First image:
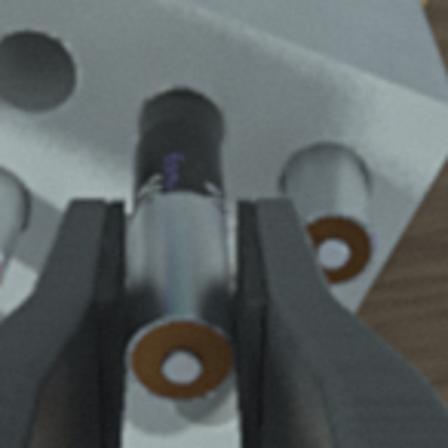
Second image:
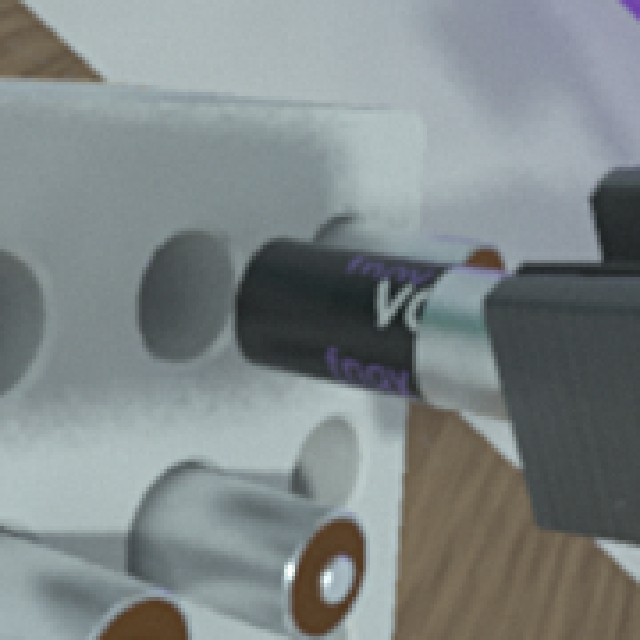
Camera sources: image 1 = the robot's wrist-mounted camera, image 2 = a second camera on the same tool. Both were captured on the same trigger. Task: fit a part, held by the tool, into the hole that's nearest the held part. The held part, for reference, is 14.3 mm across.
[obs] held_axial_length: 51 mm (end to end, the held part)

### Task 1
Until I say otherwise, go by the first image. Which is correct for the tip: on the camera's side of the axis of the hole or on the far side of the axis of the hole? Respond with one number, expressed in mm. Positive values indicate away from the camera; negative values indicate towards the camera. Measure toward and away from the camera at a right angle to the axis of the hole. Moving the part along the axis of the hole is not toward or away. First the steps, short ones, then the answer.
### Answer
The first image: tip at (177, 156), hole at (181, 130)
The second image: tip at (272, 302), hole at (193, 297)
Let g be the gap along the axis, d the offset away from the first image's camera, and s the offset to the right in the first image
s ≈ 0.0 mm
In the first image it looks 4.1 mm out along the axis: 0.45 g + 0.89 d = 4.1
In the second image it looks 8.1 mm out along the axis: 0.73 g + 0.33 d + 0.59 s = 8.1
Solving: g = 11.7 mm, d = -1.3 mm
Answer: -1.3

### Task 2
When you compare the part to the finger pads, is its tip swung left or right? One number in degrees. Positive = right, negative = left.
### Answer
-1

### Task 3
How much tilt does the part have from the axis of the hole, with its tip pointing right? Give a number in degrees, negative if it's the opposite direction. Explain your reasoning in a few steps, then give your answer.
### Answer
Tip at (177, 156)
50 mm back along its center line: (181, 362)
If it were straight, that would be at (155, 348)
The difference has a component of 27.8 px right
At about 8.04 px/mm, that's 27.8 / 8.04 = 3.5 mm
Its rear end leans asin(3.5 / 50) = 4° that way, so its tip points left
Answer: -4

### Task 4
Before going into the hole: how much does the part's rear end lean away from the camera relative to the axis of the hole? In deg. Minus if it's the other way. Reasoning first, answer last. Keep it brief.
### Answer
Tip at (177, 156)
50 mm back along its center line: (181, 362)
If it were straight, that would be at (155, 348)
The difference has a component of 11.2 px away from the camera
At about 6.35 px/mm, that's 11.2 / 6.35 = 1.8 mm
Its rear end leans asin(1.8 / 50) = 2° that way, so its tip points towards the camera
Answer: 2

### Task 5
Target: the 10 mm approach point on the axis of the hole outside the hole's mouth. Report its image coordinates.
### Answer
(177, 158)

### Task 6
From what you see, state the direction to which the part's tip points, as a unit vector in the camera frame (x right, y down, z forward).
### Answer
[-0.01, -0.57, 0.82]

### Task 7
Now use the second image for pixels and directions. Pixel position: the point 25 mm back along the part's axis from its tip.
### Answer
(477, 340)

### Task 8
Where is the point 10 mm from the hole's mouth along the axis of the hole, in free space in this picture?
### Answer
(262, 310)

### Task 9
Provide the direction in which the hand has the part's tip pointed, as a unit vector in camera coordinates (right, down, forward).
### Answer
[-0.90, -0.13, 0.41]

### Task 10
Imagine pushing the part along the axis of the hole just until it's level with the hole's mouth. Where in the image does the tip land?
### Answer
(191, 286)

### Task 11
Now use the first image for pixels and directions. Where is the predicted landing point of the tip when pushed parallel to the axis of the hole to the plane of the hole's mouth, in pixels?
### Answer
(181, 123)

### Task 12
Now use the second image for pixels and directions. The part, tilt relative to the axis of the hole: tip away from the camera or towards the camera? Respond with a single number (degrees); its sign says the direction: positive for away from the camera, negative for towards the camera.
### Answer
-4

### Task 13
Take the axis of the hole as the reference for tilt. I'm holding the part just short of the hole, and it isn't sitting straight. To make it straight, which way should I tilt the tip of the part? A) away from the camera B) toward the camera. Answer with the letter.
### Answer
A
